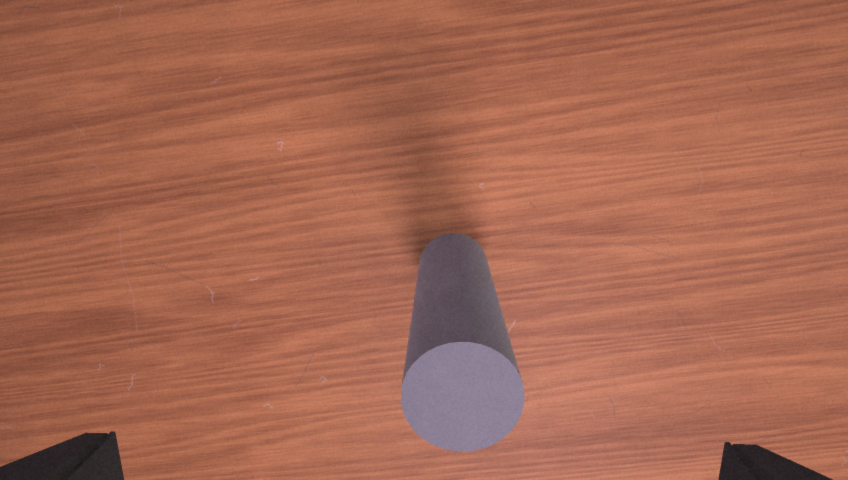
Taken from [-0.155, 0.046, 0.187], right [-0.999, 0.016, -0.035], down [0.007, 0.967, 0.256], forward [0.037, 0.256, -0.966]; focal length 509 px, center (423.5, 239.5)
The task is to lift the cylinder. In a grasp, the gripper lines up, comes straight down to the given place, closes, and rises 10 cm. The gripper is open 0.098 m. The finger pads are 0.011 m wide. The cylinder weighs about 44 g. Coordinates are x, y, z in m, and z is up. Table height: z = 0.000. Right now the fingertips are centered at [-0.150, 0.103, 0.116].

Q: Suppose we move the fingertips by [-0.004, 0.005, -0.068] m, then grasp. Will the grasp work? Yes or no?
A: Yes

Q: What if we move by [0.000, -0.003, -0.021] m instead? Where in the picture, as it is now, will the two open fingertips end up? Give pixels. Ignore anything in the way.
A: [180, 376] and [666, 383]

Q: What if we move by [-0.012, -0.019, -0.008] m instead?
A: [198, 334] and [783, 340]

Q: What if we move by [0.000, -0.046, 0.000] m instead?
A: [67, 185] and [763, 185]

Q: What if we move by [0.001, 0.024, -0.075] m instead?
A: [272, 366] and [580, 370]

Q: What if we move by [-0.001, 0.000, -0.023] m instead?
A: [189, 386] and [662, 392]
